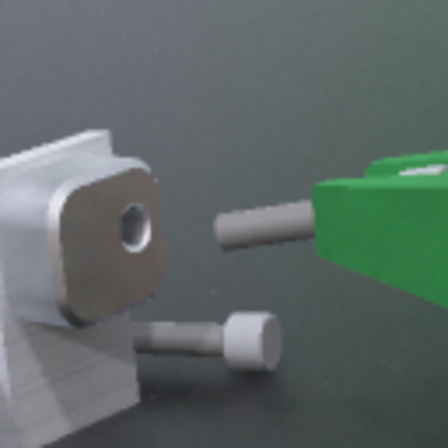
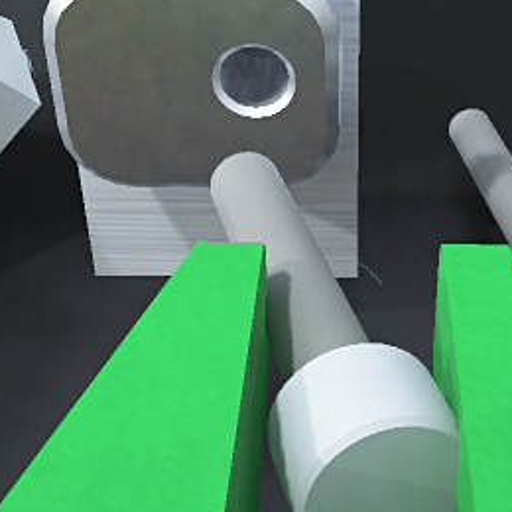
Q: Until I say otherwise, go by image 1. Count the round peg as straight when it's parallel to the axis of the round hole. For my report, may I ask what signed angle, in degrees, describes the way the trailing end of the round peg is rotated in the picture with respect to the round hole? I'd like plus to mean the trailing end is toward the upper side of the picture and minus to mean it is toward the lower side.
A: +13°

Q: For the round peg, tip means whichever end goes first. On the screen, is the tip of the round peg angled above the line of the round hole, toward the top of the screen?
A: No

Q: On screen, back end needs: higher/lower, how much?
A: Lower, 13°

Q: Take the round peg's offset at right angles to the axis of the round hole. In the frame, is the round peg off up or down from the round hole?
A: up

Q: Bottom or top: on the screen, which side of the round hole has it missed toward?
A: top

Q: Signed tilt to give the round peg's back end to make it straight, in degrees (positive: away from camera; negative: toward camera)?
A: -14°

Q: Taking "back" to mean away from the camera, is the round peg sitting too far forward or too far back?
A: too far back
